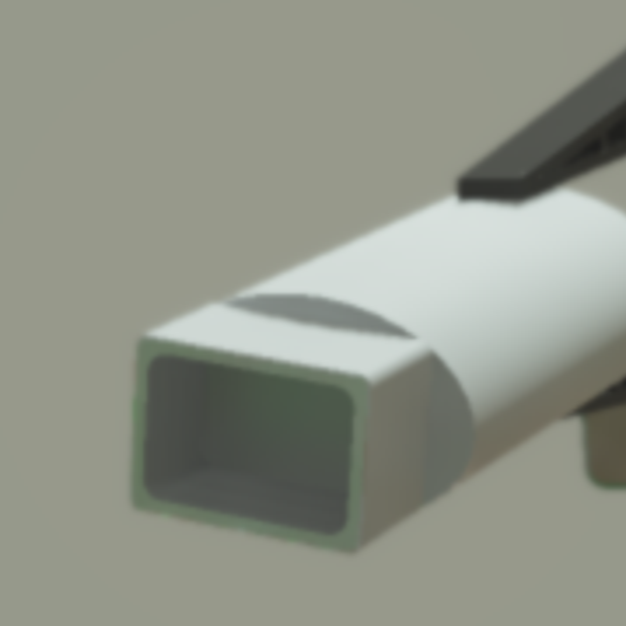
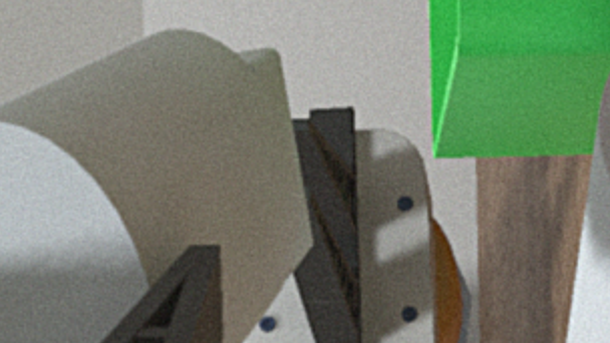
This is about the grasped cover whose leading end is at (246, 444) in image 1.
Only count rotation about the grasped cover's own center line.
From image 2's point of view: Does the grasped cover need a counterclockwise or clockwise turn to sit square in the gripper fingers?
clockwise
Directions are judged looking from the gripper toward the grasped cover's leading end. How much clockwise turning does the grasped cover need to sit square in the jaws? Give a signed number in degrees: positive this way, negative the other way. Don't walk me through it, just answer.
9
